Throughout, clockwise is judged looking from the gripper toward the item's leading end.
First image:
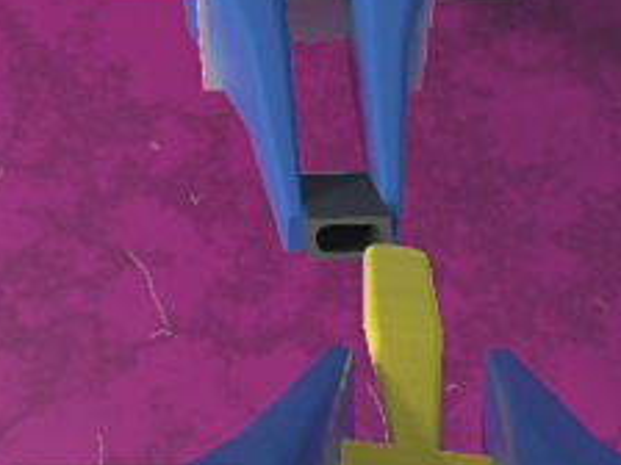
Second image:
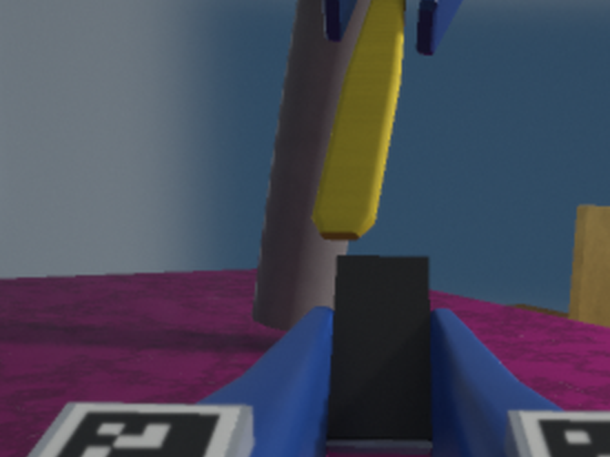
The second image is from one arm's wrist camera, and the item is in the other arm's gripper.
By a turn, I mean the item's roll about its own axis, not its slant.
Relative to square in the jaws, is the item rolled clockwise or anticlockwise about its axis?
clockwise
